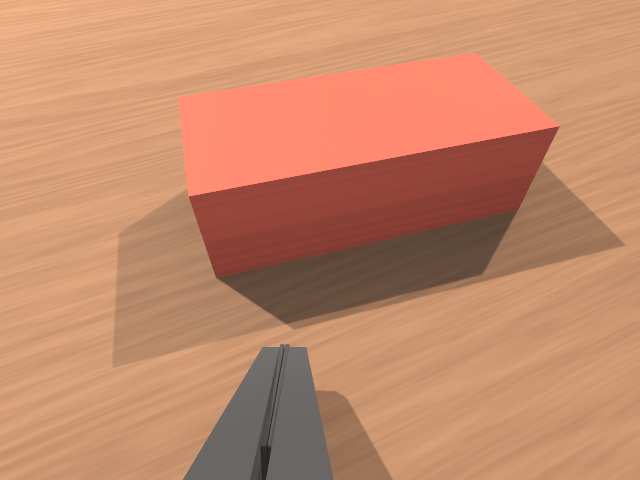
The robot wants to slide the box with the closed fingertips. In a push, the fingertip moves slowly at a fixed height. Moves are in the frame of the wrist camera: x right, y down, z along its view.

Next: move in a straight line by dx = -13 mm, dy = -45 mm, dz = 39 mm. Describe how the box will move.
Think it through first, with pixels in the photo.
The push goes from (285, 360) to (257, 206).
In the photo, it goes mostly up.
The center of mass is at (356, 156). Projected to the push's height, it's at (354, 175).
The push's line passes left of the center of mass.
Pushing up, left of the center of mass, turns it clockwise.
Answer: It slides, and turns clockwise by about 15° (seen from above).

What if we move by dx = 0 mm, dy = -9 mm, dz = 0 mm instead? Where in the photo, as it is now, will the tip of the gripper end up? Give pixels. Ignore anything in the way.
(285, 328)
